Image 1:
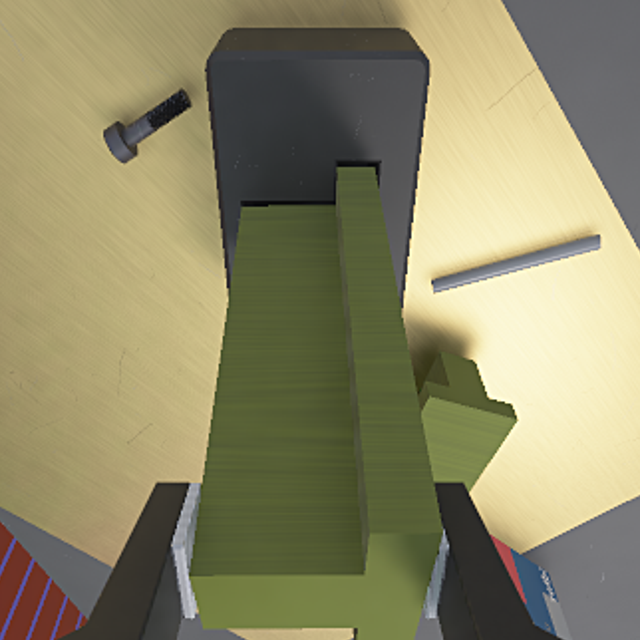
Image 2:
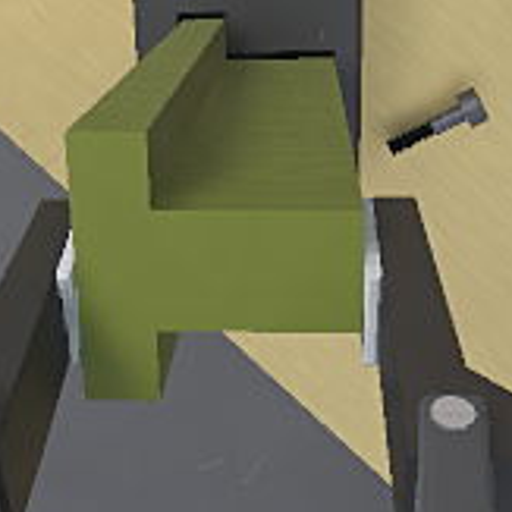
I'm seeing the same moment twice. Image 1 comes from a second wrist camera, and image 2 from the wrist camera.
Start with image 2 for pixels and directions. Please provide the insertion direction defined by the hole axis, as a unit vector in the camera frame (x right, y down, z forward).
[0.09, -0.37, 0.93]

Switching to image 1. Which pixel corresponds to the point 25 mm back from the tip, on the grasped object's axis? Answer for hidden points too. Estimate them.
(307, 275)

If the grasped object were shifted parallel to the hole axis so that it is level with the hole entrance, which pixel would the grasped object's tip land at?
(306, 232)

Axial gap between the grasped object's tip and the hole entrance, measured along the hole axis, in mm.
1.9 mm

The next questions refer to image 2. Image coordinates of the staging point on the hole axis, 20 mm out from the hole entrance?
(253, 108)

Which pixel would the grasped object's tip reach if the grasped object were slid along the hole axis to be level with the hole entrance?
(259, 90)

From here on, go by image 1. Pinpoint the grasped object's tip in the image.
(306, 234)

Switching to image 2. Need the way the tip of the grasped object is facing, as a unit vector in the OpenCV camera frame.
[0.10, -0.29, 0.95]

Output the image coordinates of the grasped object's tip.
(259, 92)

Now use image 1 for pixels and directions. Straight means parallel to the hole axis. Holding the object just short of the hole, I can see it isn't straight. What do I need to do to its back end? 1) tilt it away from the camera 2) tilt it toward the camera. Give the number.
2

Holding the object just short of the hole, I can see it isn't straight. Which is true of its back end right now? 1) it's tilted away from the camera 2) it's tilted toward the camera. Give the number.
1

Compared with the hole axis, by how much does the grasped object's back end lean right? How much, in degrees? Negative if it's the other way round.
0

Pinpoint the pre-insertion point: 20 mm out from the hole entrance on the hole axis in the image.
(309, 260)

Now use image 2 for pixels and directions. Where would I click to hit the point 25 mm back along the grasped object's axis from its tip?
(255, 110)

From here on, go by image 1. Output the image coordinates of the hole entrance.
(309, 234)

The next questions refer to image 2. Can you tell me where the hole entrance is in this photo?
(256, 88)
